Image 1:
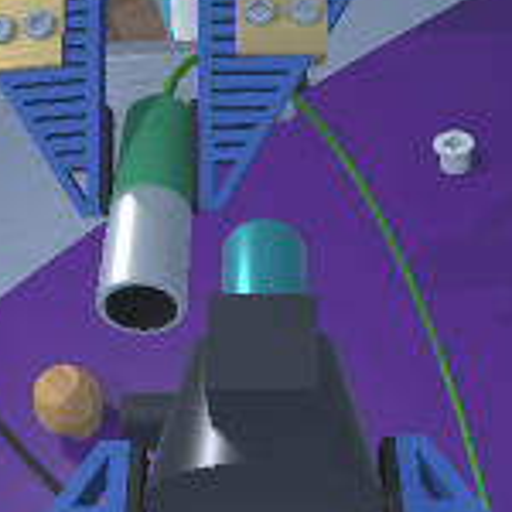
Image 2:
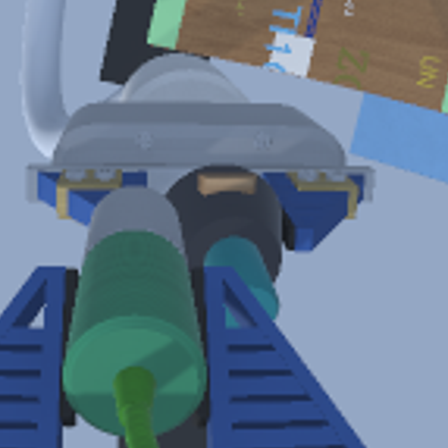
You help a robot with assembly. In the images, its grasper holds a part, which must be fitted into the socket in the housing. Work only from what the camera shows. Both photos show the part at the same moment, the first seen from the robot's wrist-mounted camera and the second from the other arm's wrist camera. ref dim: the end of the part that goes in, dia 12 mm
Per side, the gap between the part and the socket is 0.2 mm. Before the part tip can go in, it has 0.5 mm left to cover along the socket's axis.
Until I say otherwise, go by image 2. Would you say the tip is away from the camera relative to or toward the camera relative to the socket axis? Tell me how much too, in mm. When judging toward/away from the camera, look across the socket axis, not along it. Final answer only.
away, 20.3 mm

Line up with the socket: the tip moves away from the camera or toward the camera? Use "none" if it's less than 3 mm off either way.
toward

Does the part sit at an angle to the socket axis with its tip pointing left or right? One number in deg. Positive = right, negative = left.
0

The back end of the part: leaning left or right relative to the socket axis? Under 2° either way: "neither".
neither

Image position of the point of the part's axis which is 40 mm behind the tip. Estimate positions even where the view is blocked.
(220, 227)

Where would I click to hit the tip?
(249, 312)

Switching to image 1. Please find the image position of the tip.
(264, 241)

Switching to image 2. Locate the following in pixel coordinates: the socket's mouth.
(134, 228)

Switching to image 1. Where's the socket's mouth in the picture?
(140, 308)

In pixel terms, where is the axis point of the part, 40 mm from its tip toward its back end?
(264, 497)

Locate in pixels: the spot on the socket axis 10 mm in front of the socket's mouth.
(136, 358)

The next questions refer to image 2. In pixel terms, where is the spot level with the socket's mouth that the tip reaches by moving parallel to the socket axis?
(249, 313)

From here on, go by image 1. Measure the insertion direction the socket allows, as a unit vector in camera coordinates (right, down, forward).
[-0.02, -0.87, 0.50]

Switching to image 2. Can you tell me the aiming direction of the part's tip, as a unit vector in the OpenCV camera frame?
[0.02, 0.41, -0.91]

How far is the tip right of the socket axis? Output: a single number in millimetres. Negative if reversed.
16.8

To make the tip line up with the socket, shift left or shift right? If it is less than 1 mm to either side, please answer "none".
left

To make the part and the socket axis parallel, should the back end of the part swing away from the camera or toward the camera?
away

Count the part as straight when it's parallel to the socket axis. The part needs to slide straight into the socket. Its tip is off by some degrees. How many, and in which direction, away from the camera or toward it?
4 degrees, away from the camera.

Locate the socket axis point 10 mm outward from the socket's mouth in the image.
(134, 210)

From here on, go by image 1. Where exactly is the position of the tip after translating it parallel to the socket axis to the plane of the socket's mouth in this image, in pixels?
(264, 239)
